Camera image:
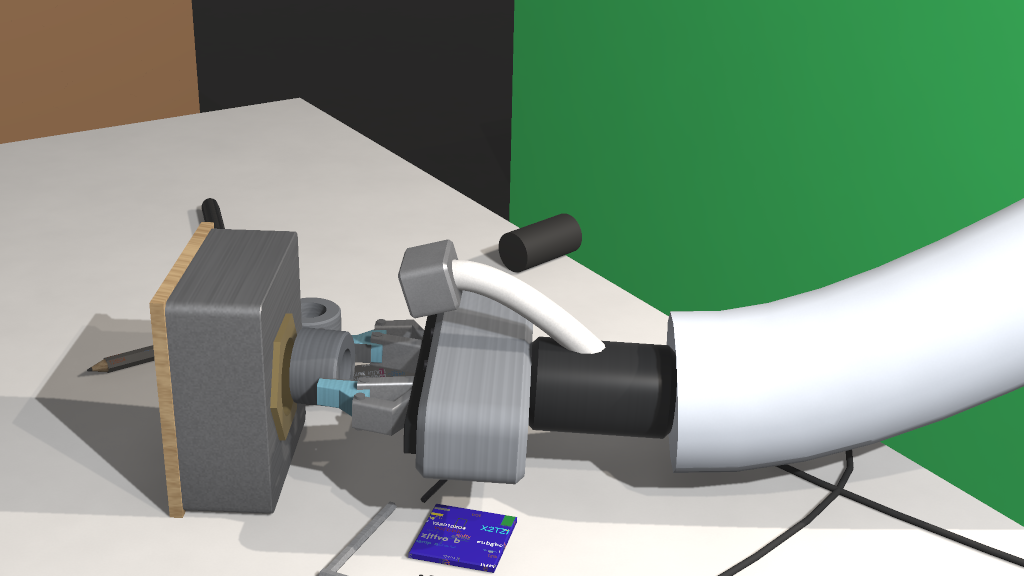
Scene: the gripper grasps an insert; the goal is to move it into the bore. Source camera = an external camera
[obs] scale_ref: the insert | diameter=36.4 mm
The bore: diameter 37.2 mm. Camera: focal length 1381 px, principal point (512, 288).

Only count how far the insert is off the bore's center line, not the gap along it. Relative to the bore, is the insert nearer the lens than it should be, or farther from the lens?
Farther

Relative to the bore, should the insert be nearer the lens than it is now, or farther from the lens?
Nearer

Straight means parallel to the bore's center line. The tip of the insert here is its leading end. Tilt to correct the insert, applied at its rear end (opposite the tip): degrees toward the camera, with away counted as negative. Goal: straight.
-6°

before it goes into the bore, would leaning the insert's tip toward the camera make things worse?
no

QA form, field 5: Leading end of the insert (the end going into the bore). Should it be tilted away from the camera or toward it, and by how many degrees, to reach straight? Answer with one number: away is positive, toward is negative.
-6°

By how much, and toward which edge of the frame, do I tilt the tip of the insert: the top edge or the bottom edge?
4° toward the bottom edge

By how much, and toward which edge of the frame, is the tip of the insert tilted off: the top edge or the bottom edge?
4° toward the top edge

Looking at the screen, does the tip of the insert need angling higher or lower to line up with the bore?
Lower

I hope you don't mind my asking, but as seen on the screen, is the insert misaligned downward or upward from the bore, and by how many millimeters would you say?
Upward, 5.7 mm

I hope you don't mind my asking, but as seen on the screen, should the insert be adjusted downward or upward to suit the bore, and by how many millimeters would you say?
Downward, 5.7 mm
